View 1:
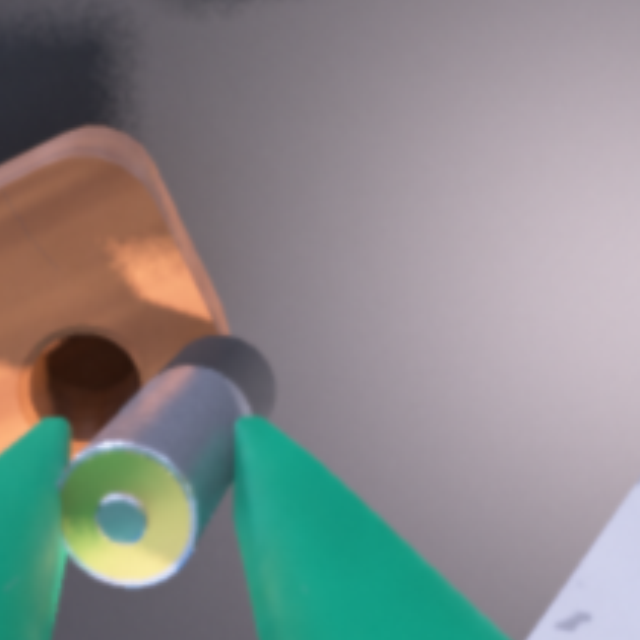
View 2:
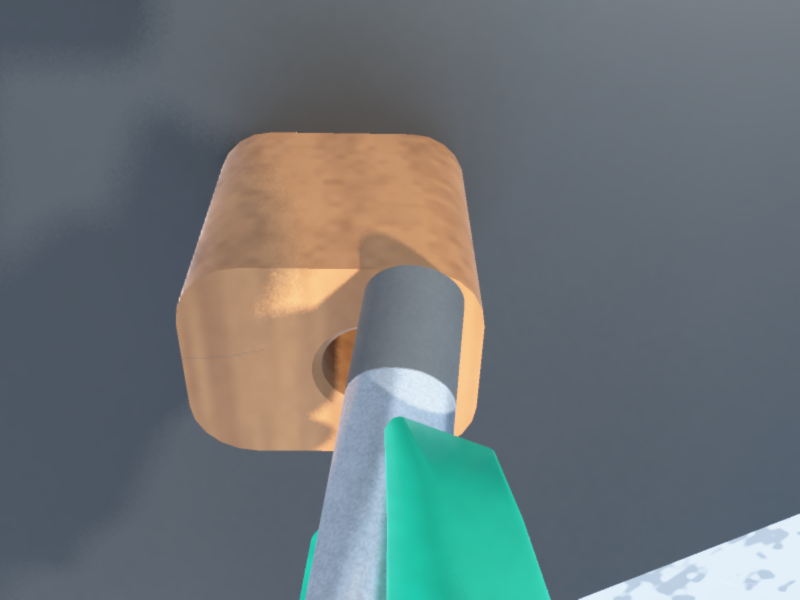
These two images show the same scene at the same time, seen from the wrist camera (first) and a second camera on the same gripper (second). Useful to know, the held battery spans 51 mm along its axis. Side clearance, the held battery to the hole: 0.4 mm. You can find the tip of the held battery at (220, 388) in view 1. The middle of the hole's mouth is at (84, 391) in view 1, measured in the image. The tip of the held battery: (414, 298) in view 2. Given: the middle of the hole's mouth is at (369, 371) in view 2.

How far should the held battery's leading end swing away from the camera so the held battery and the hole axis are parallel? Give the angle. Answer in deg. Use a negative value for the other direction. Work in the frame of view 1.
-1

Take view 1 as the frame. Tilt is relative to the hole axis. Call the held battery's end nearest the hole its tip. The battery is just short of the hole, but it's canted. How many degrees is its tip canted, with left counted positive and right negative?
-13°

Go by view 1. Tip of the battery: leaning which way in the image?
Right

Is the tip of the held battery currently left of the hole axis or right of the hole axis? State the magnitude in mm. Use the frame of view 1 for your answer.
Right, 17.7 mm

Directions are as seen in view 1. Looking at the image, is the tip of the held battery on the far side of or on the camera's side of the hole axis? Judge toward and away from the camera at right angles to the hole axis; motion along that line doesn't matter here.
Camera's side

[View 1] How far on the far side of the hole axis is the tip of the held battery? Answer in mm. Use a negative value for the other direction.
-1.1

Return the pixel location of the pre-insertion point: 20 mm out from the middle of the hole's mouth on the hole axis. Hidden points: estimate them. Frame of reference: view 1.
(76, 437)

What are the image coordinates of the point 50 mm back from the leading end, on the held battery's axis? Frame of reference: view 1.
(123, 516)

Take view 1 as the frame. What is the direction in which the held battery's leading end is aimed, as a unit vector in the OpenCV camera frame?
[0.29, -0.23, 0.93]

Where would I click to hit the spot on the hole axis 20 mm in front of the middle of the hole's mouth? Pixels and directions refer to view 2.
(367, 466)

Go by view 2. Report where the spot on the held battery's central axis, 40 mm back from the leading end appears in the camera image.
(377, 563)

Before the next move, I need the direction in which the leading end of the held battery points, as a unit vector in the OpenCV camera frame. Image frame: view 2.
[0.11, -0.74, 0.66]

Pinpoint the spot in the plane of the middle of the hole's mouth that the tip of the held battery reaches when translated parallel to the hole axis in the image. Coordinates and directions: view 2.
(413, 284)

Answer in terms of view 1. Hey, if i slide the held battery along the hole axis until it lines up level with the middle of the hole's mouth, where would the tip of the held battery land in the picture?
(219, 381)

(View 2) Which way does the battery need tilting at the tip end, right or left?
Left

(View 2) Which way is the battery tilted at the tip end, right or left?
Right
